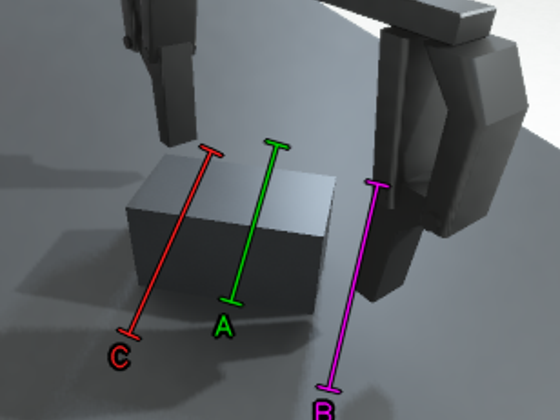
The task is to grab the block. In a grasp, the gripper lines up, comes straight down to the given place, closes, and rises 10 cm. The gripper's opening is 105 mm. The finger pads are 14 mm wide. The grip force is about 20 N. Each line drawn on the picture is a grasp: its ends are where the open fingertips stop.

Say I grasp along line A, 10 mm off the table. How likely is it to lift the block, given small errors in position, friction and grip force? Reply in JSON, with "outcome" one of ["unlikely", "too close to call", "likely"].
{"outcome": "likely"}
